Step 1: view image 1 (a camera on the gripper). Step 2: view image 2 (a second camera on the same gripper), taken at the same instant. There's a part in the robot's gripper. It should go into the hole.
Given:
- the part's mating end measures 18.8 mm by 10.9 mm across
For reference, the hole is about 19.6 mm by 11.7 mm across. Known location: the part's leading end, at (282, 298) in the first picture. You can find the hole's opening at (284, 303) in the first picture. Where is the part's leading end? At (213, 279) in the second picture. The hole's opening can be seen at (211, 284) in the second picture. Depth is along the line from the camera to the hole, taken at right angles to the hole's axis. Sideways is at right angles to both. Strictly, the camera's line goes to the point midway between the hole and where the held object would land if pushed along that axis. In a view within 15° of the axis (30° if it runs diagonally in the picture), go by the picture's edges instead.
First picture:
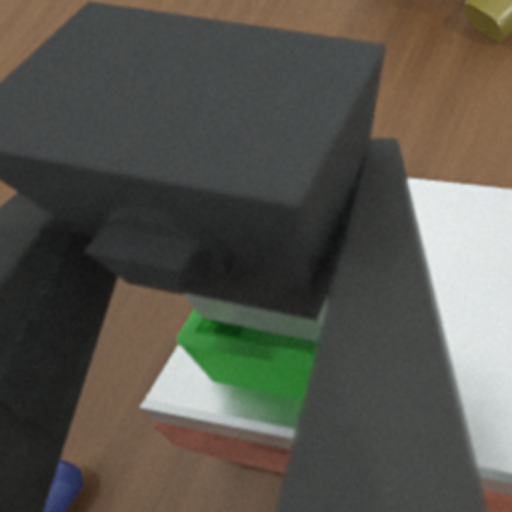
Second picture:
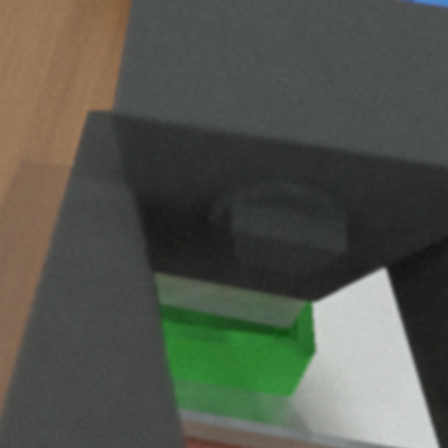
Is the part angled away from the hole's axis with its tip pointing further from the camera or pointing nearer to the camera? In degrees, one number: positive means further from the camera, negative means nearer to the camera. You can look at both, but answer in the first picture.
5
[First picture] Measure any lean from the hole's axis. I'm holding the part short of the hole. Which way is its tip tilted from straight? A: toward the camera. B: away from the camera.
B
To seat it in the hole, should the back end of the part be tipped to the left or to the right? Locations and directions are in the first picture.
left
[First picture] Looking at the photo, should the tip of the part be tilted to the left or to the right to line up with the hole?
To the right.
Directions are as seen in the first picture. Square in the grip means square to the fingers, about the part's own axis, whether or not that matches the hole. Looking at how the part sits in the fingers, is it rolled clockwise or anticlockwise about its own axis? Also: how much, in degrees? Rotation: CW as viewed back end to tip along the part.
13° clockwise
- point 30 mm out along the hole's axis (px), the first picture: (192, 150)
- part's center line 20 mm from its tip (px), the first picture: (238, 210)
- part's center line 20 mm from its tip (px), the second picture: (255, 186)
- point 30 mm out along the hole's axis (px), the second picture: (253, 123)
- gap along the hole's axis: 1.1 mm
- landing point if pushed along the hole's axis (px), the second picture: (212, 283)
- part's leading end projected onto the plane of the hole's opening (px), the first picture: (284, 302)
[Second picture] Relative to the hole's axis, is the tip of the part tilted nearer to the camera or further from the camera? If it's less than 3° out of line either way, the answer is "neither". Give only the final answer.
neither
